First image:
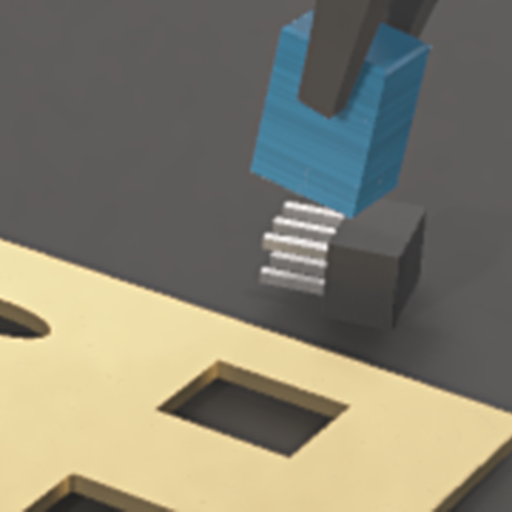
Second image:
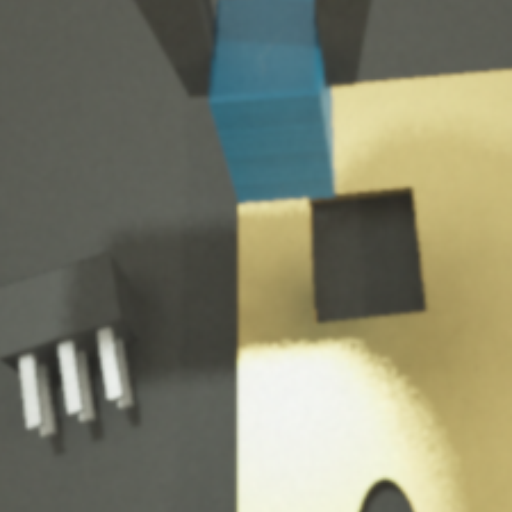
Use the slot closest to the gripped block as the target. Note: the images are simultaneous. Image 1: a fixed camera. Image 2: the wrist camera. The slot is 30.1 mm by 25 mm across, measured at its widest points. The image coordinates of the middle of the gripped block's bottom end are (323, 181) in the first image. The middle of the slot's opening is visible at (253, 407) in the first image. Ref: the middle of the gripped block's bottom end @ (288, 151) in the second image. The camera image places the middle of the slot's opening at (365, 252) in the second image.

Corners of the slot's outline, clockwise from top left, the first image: (153, 409), (218, 359), (351, 405), (289, 458)
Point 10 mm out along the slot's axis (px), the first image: (256, 362)
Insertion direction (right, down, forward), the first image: [-0.05, 0.94, 0.35]
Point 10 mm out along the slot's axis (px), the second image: (363, 235)
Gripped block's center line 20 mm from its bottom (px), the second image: (275, 87)
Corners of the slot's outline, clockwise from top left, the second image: (308, 196), (413, 186), (427, 311), (313, 323)
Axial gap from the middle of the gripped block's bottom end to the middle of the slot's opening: 45.2 mm
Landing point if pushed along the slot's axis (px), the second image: (310, 238)
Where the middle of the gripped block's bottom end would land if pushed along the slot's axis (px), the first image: (305, 389)
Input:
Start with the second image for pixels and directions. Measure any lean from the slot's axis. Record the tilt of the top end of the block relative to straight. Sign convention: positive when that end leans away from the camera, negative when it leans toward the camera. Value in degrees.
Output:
8°
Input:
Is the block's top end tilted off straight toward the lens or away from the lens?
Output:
Away from the lens, 8 degrees.
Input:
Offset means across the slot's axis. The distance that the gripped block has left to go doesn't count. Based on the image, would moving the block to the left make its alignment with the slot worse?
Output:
Yes
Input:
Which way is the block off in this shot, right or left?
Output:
It's off to the left.
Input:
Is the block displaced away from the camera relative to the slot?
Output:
Yes
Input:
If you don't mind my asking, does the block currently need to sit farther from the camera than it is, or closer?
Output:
closer
